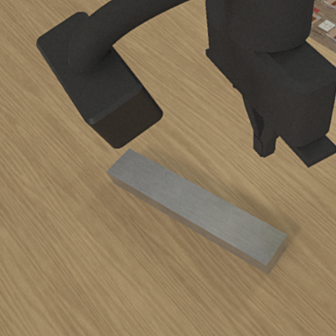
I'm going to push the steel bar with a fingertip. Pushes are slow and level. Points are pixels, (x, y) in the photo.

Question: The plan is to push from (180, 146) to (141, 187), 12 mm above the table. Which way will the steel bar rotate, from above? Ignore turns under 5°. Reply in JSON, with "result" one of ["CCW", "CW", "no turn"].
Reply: {"result": "CCW"}
